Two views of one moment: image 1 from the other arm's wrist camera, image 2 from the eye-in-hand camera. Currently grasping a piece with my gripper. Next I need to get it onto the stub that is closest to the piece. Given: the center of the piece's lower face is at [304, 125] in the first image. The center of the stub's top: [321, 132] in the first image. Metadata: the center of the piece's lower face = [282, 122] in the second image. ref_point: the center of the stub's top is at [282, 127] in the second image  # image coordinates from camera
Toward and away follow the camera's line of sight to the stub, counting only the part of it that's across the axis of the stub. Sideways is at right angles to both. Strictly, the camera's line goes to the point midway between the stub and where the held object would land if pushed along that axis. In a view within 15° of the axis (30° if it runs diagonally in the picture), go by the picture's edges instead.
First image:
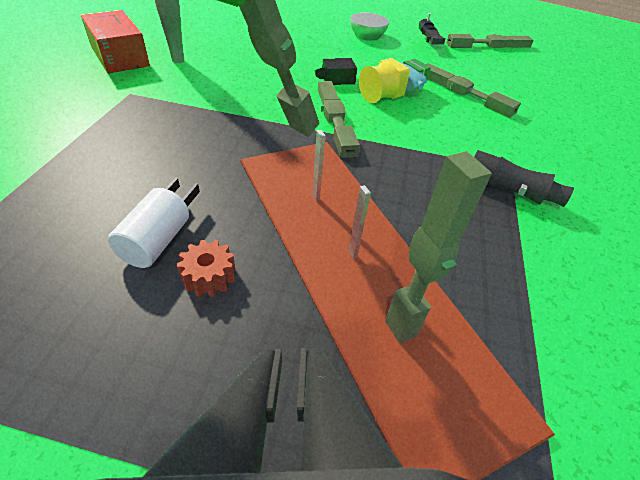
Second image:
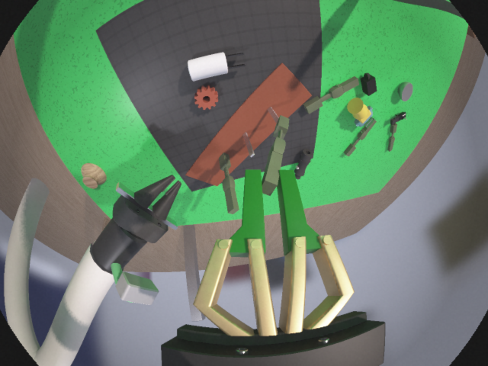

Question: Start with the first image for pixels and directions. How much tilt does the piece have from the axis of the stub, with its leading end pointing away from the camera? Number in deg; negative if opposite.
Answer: 23

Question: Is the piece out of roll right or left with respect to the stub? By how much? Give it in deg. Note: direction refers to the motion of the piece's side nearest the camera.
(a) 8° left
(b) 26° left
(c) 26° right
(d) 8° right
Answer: c

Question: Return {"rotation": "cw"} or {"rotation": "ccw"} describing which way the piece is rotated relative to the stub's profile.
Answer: {"rotation": "ccw"}

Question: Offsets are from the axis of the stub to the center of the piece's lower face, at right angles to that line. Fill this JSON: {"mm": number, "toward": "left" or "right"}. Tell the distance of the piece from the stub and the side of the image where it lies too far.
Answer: {"mm": 8.7, "toward": "left"}
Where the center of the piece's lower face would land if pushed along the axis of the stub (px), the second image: [281, 120]

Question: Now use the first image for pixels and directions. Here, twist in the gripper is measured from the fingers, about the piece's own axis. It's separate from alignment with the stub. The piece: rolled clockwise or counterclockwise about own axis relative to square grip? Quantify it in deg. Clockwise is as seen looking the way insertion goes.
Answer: Clockwise, 15°
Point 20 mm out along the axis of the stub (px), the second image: [289, 138]
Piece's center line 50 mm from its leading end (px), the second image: [277, 148]
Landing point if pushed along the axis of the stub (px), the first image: [304, 129]
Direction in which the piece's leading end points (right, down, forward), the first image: [0.19, 0.34, 0.92]
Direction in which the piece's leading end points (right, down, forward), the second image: [0.27, -0.70, 0.66]

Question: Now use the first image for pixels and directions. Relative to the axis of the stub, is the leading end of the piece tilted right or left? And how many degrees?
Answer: Right, 15°

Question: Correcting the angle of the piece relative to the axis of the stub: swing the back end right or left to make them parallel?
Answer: Right
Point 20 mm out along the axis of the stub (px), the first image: [324, 96]
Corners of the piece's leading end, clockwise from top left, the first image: [301, 112], [320, 123], [308, 137], [289, 126]

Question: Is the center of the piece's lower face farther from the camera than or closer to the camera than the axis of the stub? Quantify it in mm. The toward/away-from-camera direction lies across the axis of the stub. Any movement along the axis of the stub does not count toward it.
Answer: Farther, 1.7 mm

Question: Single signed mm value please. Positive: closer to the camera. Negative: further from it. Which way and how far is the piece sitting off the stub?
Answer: -1.7
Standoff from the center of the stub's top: 2.4 mm

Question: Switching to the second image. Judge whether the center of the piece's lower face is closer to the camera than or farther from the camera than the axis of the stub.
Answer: Closer
